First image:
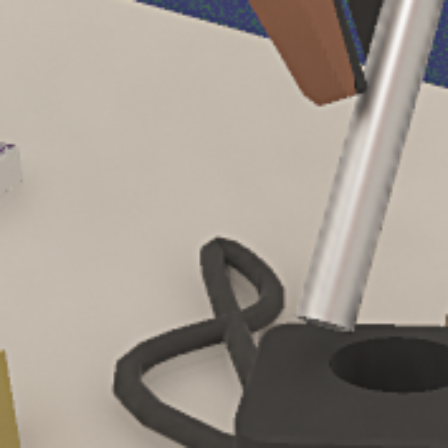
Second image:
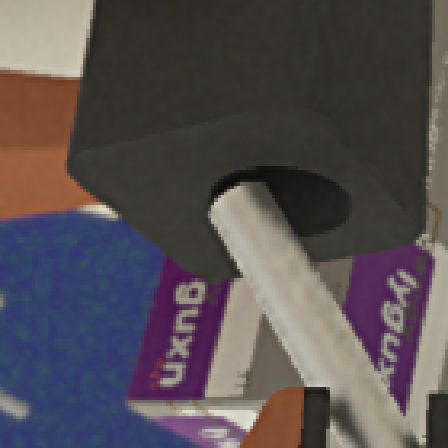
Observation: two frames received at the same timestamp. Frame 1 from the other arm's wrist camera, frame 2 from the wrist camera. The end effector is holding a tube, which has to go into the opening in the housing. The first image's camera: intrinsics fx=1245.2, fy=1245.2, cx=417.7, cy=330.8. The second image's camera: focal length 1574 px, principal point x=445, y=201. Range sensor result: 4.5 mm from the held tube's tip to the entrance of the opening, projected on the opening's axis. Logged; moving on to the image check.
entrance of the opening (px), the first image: x=399, y=363
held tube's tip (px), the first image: x=324, y=324
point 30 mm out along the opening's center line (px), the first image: x=406, y=103
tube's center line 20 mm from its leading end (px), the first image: x=370, y=158
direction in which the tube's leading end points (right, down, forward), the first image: [-0.26, 0.96, -0.12]
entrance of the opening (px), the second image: x=281, y=203
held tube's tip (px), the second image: x=238, y=202
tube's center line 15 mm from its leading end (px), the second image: x=304, y=313
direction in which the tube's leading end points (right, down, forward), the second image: [-0.50, -0.76, 0.42]
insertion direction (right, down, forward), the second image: [0.03, -0.87, 0.50]
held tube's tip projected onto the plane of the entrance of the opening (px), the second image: x=242, y=166
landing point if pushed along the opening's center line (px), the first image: x=324, y=361
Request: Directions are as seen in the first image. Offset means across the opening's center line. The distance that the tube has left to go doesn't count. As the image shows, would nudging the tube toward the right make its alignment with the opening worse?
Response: No
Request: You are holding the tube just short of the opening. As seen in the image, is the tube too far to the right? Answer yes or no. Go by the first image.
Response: No
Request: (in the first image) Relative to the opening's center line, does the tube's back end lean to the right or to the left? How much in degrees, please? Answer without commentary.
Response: 14° right
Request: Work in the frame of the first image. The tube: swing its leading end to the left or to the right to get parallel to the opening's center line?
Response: right
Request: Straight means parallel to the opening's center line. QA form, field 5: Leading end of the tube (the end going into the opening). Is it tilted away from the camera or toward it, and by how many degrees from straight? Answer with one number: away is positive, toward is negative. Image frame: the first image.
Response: -28°
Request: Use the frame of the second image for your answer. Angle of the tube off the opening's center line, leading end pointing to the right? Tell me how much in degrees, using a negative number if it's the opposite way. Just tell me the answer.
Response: -31
